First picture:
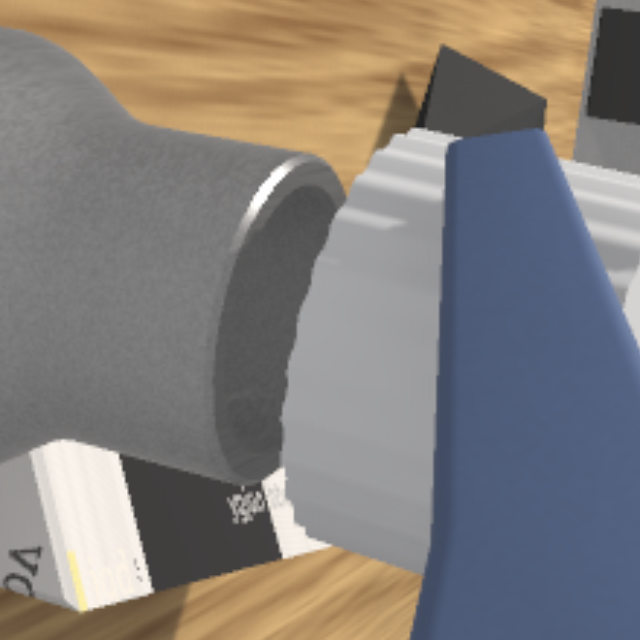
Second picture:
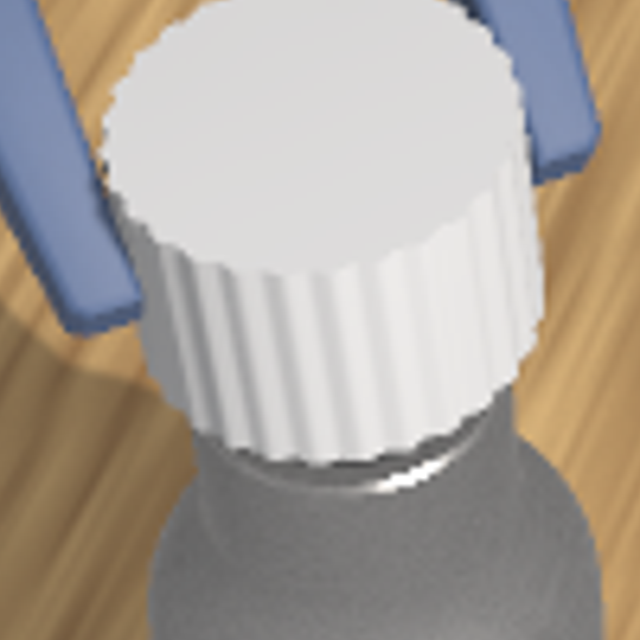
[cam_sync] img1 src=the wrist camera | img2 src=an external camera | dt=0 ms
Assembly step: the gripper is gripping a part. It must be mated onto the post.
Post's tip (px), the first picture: [289, 319]
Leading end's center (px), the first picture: [377, 332]
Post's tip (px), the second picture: [346, 363]
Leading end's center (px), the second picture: [342, 308]
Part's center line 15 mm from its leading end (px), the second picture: [321, 185]
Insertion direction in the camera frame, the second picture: [0.06, 0.69, 0.72]
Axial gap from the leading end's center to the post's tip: 7.8 mm
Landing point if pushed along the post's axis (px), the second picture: [349, 368]
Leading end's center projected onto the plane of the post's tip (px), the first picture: [292, 313]
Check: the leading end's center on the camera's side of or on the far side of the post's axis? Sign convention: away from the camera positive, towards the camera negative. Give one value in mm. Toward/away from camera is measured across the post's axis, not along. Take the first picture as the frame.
0.4
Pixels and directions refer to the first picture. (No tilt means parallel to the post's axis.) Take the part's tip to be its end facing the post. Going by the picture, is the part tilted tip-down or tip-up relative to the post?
tip-up
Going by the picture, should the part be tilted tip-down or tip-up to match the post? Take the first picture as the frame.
tip-down
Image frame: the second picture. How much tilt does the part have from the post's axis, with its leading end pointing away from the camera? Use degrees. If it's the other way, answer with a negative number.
-2
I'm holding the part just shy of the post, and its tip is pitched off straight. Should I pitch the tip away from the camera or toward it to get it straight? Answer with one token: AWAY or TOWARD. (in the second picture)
AWAY
